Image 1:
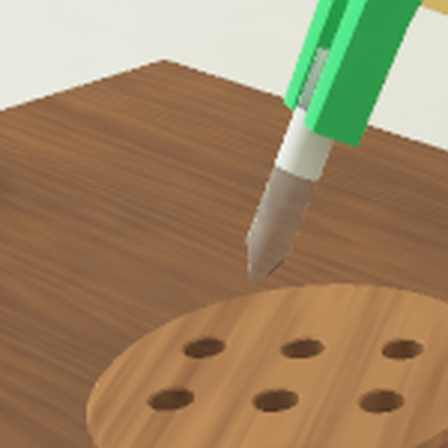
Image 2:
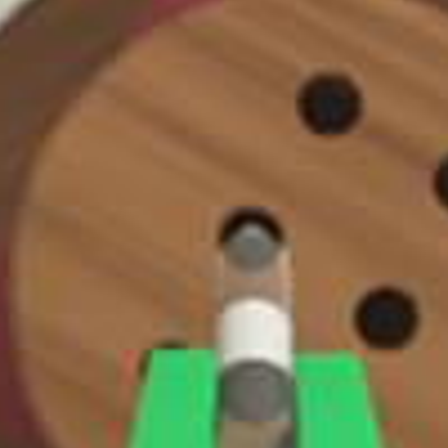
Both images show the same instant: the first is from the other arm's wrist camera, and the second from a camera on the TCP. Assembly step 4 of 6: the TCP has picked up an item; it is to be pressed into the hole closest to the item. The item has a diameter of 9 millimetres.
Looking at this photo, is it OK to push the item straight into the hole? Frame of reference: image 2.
No. Tilt the item's rear end 29° toward the top of the picture, pivoting on its leading end. Move the item 1 mm to the left. Then slide it straight in.
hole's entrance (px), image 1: x=276, y=399
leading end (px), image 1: x=254, y=282
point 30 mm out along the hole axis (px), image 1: x=255, y=273
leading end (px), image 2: x=251, y=234
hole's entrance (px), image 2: x=249, y=239
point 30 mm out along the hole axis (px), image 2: x=244, y=236
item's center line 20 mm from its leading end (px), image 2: x=252, y=312
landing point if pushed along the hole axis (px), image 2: x=256, y=237
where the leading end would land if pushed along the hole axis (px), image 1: x=274, y=397
